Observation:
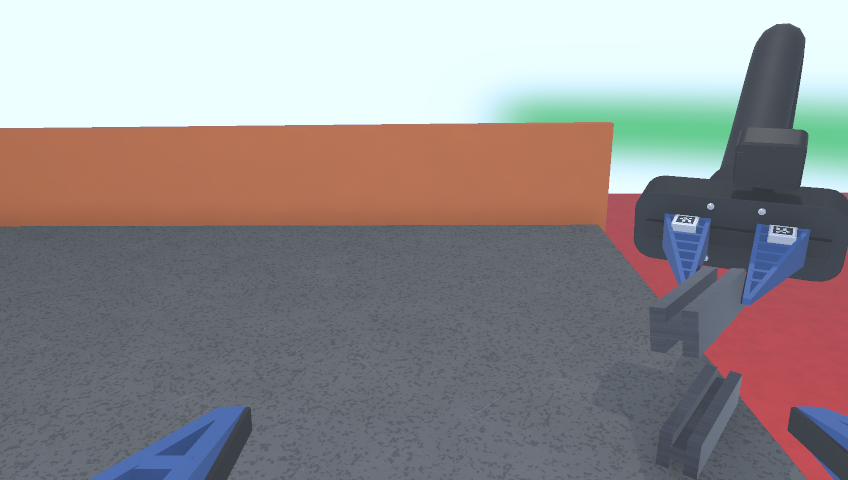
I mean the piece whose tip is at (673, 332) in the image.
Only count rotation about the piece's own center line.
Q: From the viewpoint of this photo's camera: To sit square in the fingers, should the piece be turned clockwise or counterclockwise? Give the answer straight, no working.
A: Clockwise
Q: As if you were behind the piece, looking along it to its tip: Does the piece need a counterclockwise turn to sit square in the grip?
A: Yes
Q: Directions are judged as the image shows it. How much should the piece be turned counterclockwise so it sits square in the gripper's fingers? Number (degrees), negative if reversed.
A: -8
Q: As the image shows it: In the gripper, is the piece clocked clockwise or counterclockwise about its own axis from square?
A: Counterclockwise
